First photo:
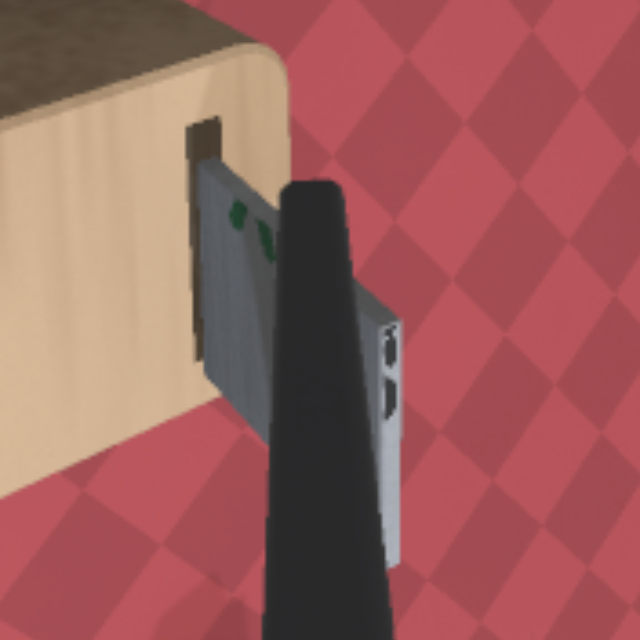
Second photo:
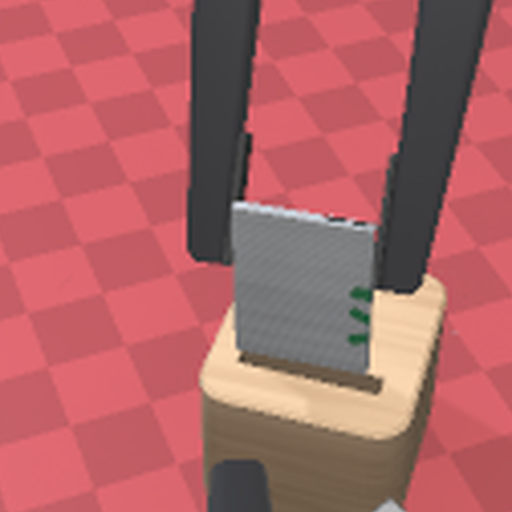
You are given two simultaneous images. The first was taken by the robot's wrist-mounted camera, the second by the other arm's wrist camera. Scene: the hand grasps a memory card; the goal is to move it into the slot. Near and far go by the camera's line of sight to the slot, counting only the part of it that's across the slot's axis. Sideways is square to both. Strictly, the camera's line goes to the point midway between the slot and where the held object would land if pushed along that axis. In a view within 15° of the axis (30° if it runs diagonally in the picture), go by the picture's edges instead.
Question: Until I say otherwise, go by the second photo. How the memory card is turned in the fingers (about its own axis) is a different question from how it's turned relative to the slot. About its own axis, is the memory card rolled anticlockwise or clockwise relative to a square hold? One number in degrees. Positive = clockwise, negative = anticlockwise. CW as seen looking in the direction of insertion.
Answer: +1.5
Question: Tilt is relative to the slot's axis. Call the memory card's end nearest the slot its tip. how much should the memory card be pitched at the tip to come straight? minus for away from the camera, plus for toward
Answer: -5.5°
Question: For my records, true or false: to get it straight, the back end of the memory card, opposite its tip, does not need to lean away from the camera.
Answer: True
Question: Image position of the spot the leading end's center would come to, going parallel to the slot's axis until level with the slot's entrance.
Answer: (301, 364)
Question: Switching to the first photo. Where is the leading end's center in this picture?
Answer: (209, 266)
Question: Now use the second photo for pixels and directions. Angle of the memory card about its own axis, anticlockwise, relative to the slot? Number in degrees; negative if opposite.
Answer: +0.8
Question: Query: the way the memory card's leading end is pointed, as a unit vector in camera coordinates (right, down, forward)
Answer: [0.01, 0.79, 0.61]
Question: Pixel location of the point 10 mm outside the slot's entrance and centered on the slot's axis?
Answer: (312, 332)
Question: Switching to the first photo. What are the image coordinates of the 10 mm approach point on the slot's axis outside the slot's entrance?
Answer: (265, 282)
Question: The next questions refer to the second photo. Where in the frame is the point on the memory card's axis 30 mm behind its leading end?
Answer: (303, 224)
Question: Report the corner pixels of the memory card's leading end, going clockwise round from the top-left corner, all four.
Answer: (238, 342), (369, 367), (366, 375), (235, 350)
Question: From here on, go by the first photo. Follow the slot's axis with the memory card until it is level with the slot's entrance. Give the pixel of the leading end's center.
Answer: (201, 260)
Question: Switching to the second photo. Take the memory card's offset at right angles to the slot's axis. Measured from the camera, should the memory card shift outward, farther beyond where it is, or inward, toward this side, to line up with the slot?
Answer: Inward
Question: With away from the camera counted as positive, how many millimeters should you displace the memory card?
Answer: -1.3 mm
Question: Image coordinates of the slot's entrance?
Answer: (310, 370)
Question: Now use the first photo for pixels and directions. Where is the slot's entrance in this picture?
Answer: (207, 240)
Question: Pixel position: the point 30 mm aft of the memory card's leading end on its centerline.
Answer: (378, 436)
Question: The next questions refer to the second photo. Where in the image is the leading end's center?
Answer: (301, 358)
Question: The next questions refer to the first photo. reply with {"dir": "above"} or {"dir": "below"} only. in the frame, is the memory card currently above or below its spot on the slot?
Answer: {"dir": "below"}
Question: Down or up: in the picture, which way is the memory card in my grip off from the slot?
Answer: down
